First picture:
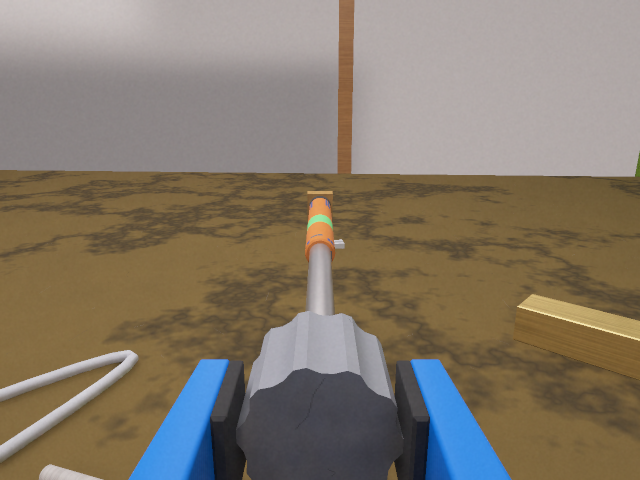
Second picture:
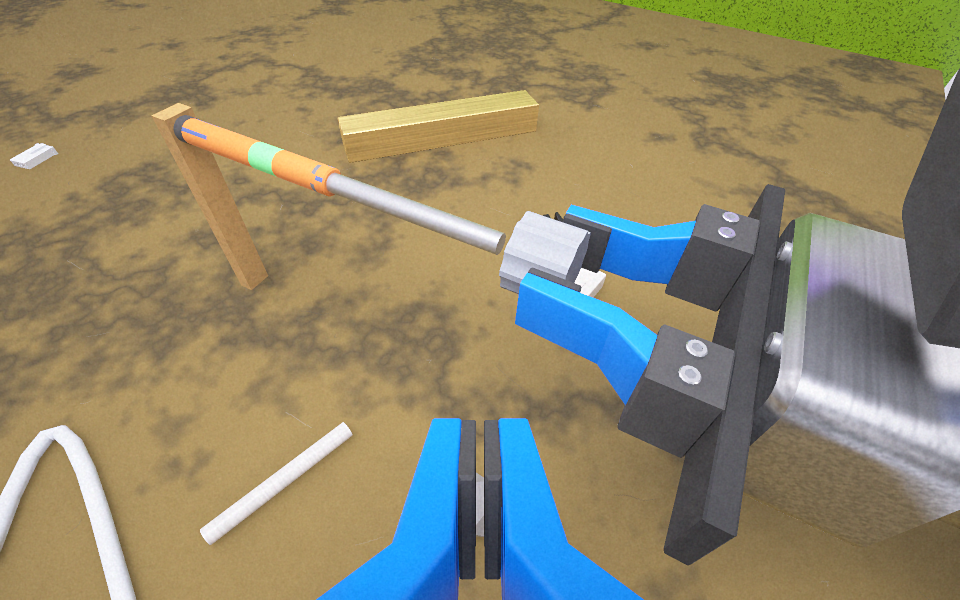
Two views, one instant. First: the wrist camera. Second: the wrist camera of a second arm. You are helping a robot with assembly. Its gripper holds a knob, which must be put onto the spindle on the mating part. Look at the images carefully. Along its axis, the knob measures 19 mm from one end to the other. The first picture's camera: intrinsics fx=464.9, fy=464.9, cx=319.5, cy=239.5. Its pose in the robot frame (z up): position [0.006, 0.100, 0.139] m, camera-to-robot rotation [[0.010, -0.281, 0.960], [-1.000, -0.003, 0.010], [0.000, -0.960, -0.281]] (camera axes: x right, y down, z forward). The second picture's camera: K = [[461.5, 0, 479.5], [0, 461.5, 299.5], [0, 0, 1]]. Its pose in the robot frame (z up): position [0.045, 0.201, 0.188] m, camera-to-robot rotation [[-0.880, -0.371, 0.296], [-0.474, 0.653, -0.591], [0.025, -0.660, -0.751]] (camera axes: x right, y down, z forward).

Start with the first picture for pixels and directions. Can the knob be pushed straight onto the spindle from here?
Yes. It's lined up and straight, so slide it straight on.
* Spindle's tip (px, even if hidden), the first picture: [320, 356]
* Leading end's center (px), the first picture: [320, 371]
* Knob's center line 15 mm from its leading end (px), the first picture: [320, 424]
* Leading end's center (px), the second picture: [516, 250]
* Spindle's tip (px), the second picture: [500, 244]
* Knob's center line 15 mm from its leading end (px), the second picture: [561, 266]
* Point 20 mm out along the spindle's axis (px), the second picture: [560, 265]
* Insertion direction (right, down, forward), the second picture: [-0.88, -0.36, 0.29]
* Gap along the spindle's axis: 6 mm
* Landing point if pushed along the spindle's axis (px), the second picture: [500, 244]
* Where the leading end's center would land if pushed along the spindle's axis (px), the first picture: [320, 356]

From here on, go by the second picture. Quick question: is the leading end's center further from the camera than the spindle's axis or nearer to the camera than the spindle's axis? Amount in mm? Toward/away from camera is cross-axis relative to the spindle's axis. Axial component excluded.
0 mm
